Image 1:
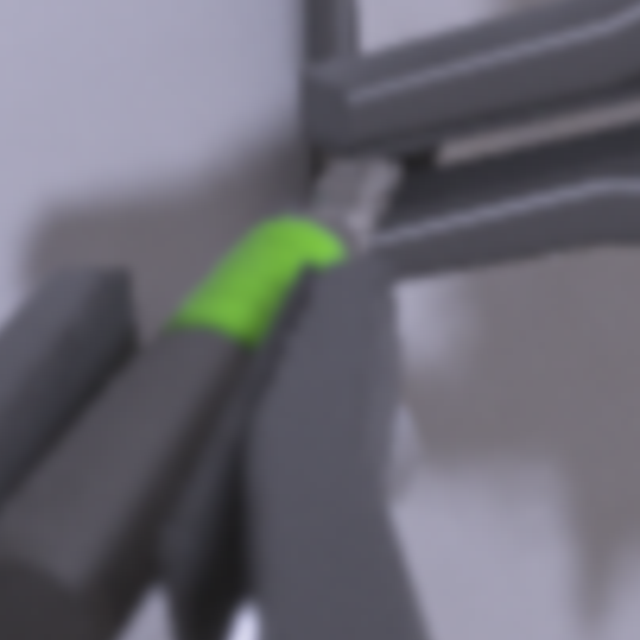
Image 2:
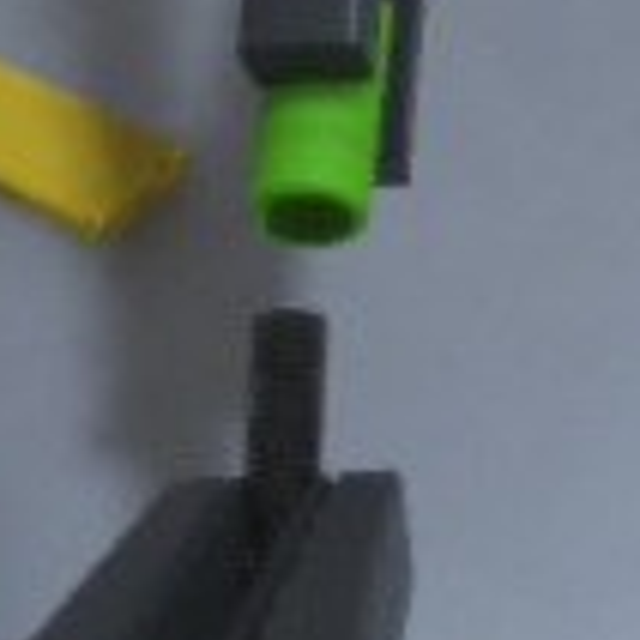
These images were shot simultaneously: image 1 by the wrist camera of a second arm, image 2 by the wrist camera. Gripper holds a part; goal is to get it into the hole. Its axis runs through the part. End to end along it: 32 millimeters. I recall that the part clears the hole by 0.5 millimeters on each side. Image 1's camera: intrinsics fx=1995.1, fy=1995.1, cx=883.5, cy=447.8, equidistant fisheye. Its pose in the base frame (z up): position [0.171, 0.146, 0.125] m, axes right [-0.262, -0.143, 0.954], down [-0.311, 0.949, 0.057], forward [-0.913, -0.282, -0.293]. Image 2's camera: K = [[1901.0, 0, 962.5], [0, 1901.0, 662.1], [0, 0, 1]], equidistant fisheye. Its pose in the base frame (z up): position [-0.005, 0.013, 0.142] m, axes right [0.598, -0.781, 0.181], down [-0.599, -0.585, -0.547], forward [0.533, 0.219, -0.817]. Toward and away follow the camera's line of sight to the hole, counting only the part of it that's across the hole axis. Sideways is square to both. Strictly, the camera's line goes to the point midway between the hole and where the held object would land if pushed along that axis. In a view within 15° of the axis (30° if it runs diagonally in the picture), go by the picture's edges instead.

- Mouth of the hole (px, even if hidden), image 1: (292, 279)
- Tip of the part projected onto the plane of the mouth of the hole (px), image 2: (301, 218)

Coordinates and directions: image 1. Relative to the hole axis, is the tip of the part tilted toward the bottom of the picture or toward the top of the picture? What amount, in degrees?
1° down
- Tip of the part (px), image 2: (291, 318)

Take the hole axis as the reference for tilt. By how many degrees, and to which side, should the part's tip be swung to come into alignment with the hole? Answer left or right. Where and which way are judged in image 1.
6 degrees, left

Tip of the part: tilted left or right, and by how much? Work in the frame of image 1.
Right by 6°
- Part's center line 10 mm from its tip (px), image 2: (284, 448)
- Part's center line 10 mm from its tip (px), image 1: (347, 202)
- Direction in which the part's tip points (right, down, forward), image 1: [0.08, 0.44, -0.89]
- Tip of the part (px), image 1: (326, 244)
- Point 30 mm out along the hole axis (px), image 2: (273, 597)

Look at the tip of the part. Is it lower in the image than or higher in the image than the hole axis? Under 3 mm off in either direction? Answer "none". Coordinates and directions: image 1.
none
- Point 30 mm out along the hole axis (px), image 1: (392, 157)
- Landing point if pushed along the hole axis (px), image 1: (295, 283)
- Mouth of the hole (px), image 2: (307, 219)
